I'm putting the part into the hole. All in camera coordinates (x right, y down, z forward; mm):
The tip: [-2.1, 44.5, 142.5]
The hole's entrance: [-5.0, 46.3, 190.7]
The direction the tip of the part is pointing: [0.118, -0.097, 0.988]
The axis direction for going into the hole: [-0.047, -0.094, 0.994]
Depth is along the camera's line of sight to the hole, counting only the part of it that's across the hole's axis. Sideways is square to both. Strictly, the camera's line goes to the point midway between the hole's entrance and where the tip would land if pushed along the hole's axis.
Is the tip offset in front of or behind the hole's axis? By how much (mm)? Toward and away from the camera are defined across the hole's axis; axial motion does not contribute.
in front, 6.2 mm
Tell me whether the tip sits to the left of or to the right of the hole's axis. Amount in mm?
right, 1.0 mm
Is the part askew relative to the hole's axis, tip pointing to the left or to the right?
right
